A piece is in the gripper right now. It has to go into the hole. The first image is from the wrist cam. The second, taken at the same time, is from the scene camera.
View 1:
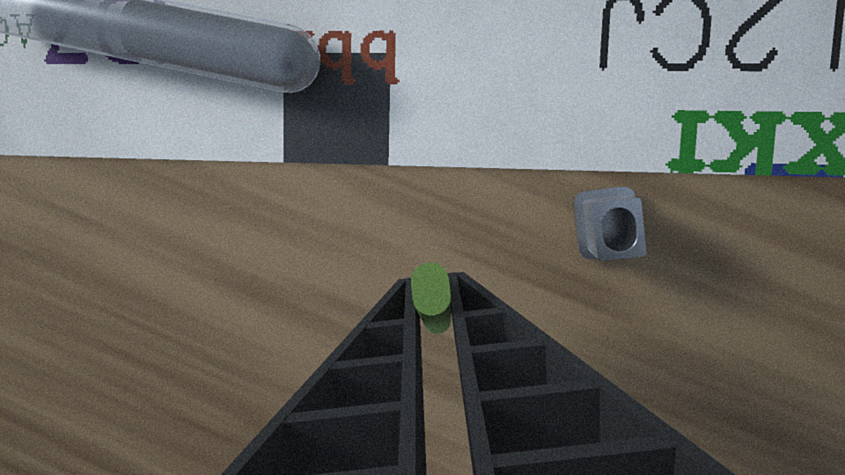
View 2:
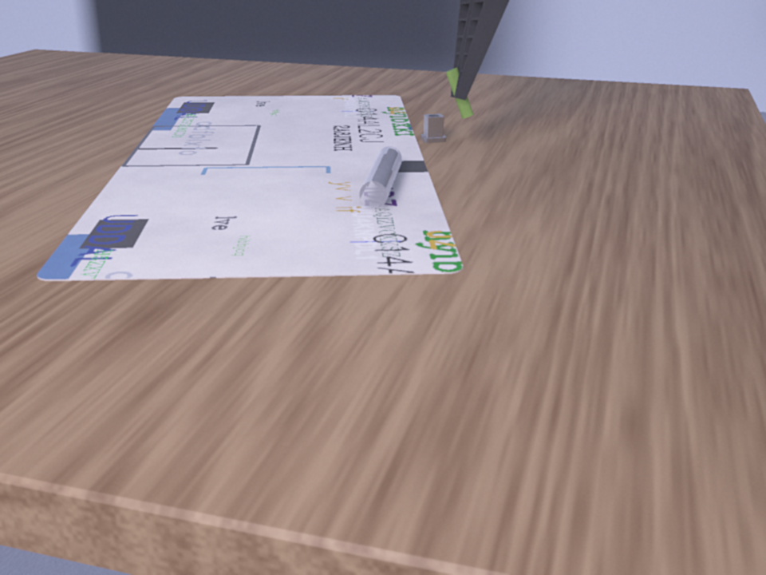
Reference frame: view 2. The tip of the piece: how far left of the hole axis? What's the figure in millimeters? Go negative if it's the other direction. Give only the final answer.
-23.9
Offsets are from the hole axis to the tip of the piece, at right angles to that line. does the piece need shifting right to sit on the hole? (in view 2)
no
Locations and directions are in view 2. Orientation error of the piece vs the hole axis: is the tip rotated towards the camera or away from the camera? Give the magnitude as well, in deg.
towards, 2°
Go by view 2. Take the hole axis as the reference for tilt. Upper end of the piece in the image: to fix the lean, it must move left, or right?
right
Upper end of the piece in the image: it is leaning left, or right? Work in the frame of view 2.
left
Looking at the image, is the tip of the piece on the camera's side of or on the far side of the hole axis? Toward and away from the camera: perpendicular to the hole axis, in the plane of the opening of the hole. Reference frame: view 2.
camera's side
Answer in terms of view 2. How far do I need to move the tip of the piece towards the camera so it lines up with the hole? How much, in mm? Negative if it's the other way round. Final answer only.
-35.1
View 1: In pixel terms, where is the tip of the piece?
[436, 314]
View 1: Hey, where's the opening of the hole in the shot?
[619, 229]
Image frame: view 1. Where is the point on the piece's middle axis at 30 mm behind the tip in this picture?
[431, 291]
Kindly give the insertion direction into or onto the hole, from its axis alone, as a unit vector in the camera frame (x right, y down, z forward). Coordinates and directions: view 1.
[0.13, -0.11, 0.98]
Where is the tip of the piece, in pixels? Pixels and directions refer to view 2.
[467, 116]
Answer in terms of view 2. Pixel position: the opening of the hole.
[434, 115]
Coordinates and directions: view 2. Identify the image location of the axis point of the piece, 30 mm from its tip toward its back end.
[453, 74]
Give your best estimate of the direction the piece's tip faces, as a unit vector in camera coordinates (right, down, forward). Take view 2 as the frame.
[0.36, 0.87, 0.33]
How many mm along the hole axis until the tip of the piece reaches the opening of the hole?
7.9 mm
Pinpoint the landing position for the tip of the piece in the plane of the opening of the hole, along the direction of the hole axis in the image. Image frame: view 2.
[467, 127]
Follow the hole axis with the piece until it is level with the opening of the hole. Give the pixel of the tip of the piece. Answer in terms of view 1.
[440, 305]
